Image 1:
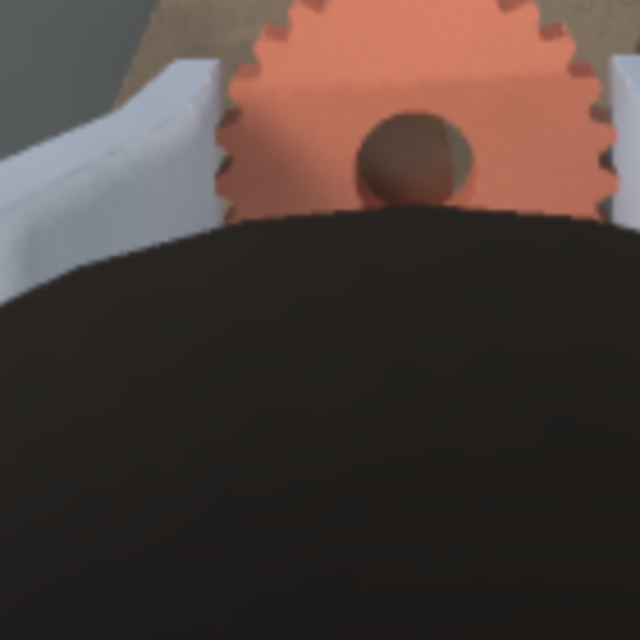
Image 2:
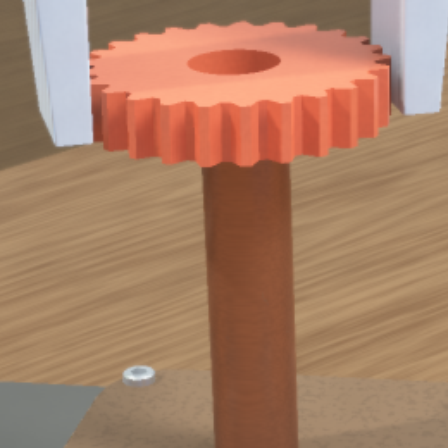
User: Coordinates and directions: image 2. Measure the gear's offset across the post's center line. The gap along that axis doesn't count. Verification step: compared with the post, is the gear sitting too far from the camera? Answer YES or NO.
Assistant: NO
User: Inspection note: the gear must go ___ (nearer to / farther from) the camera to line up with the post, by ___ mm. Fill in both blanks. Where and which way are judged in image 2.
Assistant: Farther from, 3.3 mm
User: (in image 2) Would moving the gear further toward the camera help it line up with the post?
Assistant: No
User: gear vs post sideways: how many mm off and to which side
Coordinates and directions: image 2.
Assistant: 1.2 mm, left
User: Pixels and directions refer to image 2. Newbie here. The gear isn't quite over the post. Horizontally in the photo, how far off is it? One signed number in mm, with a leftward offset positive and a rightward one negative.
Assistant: +1.2 mm
